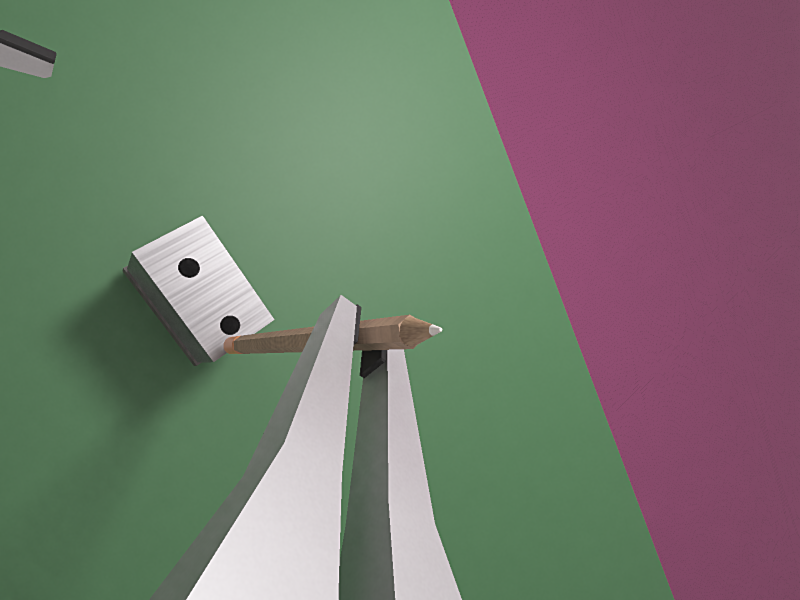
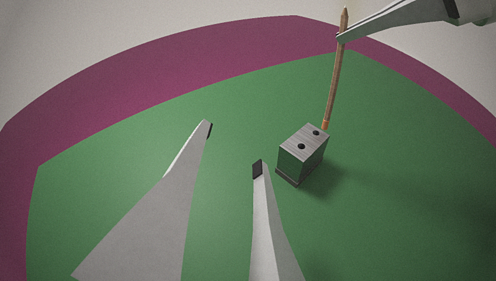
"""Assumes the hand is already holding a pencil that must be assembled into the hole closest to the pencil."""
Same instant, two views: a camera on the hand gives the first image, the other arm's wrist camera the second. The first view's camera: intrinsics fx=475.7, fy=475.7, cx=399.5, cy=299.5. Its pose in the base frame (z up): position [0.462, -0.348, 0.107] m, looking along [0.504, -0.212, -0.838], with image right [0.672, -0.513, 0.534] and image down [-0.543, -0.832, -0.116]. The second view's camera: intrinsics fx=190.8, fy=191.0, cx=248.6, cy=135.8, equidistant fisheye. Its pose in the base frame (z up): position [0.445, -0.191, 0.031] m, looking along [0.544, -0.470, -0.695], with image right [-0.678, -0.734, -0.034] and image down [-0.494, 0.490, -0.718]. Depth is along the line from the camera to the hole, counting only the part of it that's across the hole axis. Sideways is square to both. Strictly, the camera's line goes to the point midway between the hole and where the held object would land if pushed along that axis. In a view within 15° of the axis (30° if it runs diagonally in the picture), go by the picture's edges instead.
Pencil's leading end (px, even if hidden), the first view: (231, 345)
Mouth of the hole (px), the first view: (230, 325)
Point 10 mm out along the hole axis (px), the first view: (235, 323)
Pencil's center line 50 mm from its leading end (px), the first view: (271, 342)
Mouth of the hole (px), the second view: (316, 132)
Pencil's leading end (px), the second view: (324, 128)
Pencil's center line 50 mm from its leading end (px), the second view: (332, 93)
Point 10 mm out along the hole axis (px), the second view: (317, 126)
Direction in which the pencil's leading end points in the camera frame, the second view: [0.03, 0.77, 0.64]
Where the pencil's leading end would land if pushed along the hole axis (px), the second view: (323, 132)
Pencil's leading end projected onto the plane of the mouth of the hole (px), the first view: (228, 345)

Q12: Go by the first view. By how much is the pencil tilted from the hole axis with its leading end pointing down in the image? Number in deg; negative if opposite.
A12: -1

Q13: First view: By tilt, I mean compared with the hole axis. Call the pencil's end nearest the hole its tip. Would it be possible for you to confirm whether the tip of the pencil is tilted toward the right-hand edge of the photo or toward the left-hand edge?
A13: It is tilted toward the left-hand edge.

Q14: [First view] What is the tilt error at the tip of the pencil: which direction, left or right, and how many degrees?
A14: Left, 4°

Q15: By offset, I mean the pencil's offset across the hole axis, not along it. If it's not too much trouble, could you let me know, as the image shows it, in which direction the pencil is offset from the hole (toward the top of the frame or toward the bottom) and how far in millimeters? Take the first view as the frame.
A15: Toward the bottom of the frame, 10.0 mm

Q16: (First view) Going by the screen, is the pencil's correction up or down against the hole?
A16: The correction is up on the screen.

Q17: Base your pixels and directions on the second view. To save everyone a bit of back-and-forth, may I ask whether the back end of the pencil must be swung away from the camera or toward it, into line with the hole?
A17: Toward

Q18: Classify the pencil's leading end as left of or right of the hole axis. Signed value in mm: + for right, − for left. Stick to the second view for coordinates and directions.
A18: +8.6

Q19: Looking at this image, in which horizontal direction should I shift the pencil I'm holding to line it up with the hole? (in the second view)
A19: To the left.
